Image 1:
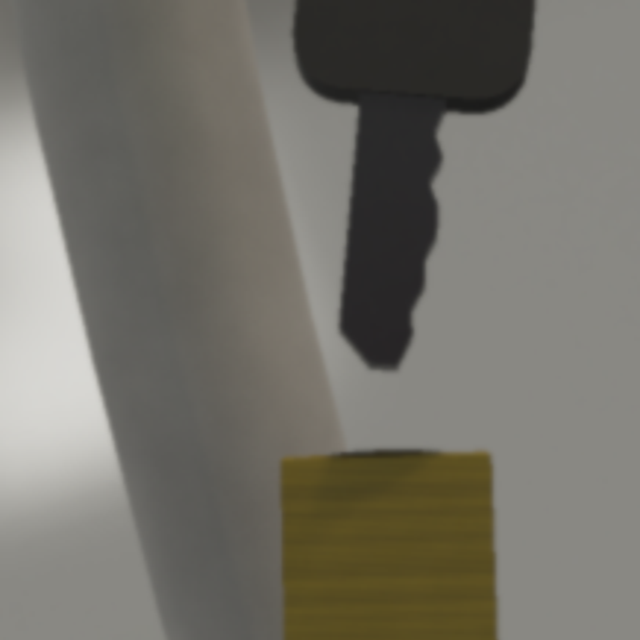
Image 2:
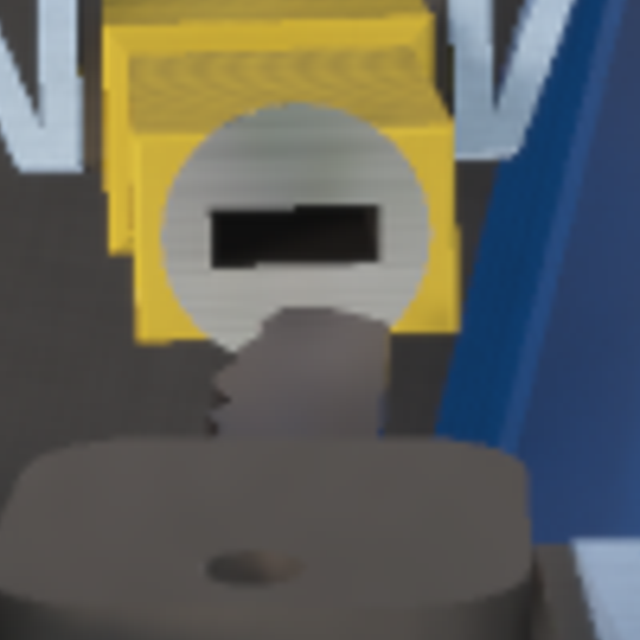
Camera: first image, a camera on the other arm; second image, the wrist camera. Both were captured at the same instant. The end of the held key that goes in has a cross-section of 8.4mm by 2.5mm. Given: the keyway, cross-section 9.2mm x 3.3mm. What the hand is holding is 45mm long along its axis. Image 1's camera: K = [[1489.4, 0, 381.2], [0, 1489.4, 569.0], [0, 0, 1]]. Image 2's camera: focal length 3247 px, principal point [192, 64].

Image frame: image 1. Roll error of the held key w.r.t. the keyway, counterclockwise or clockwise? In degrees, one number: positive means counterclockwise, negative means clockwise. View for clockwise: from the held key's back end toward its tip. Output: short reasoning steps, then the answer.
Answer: Across its tip, its midline runs from [369, 366] to [397, 368]
Matched to the keyway, that would run from [369, 366] to [397, 368]
So it's rolled about 0°
Answer: 0

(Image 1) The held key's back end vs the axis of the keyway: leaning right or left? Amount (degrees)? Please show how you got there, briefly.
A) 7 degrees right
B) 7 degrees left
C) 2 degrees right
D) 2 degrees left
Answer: Tip at [383, 367]
30 mm back along its center line: [412, 39]
If it were straight, that would be at [374, 38]
The difference has a component of 37.8 px right
At about 11.17 px/mm, that's 37.8 / 11.17 = 3.4 mm
Its back end leans asin(3.4 / 30) = 7° that way, so its tip points left
Answer: A

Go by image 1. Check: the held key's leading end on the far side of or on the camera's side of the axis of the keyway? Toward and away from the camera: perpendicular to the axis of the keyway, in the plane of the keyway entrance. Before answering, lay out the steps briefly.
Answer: Image 1: tip at [383, 367], keyway at [386, 464]
Image 2: tip at [308, 332], keyway at [295, 235]
Let g be the gap along the axis, d the offset away from image 1's camera, and s the offset to the right in image 1
s ≈ 0.0 mm
In image 1 it looks 8.5 mm out along the axis: 0.99 g - 0.17 d = 8.5
In image 2 it looks 4.9 mm out along the axis: 0.24 g + 0.95 d - 0.22 s = 4.9
Solving: g = 9.1 mm, d = 2.9 mm
Answer: Far side

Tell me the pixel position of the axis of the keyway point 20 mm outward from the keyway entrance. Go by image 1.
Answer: [380, 235]

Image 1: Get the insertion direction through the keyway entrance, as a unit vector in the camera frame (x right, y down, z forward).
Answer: [0.03, 0.99, -0.10]

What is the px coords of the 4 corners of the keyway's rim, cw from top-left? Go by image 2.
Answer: [209, 208], [381, 203], [382, 262], [210, 268]

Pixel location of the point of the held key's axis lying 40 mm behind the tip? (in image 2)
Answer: [256, 601]

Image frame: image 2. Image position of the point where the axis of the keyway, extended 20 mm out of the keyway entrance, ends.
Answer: [321, 332]

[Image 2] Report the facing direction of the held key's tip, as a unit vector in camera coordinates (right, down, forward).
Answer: [0.08, -0.18, 0.98]

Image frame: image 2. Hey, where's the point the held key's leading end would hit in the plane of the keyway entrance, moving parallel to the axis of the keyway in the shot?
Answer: [297, 288]

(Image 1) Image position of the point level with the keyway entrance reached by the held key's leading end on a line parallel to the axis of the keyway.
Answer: [386, 470]
